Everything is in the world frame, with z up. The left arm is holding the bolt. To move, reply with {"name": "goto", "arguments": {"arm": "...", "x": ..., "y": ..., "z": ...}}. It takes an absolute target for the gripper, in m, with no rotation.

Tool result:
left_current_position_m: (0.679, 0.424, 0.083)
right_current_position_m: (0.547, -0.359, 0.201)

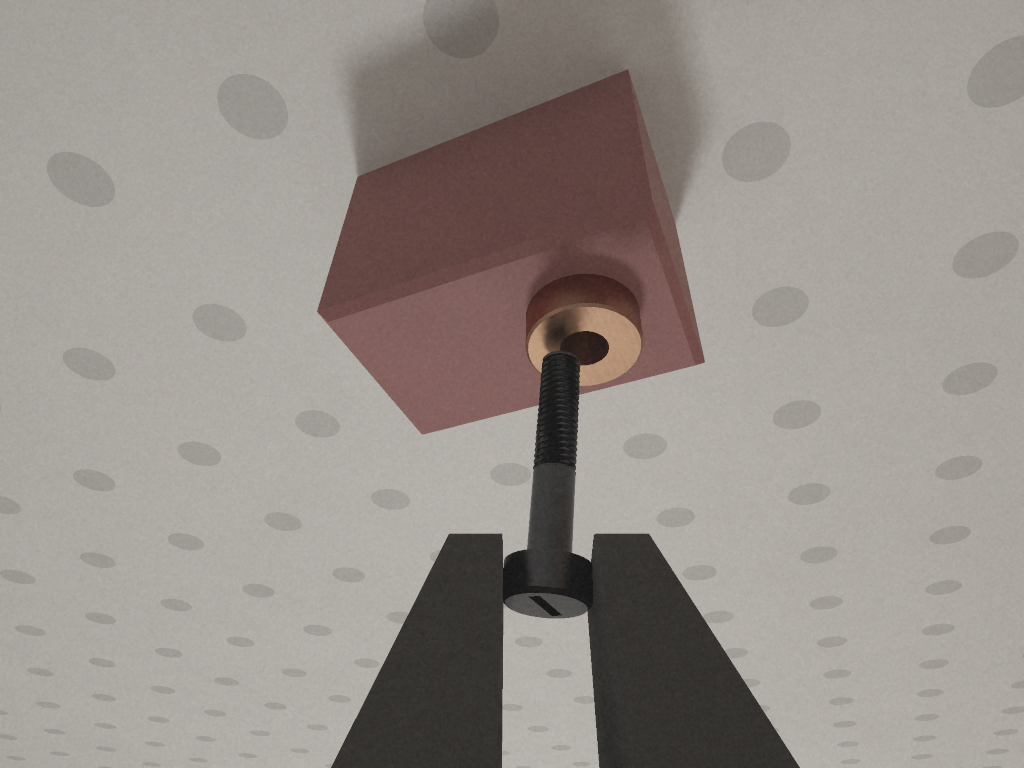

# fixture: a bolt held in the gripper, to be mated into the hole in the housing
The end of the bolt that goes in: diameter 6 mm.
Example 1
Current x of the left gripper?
0.679 m

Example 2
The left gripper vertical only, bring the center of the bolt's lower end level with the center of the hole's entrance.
{"name": "goto", "arguments": {"arm": "left", "x": 0.679, "y": 0.424, "z": 0.080}}
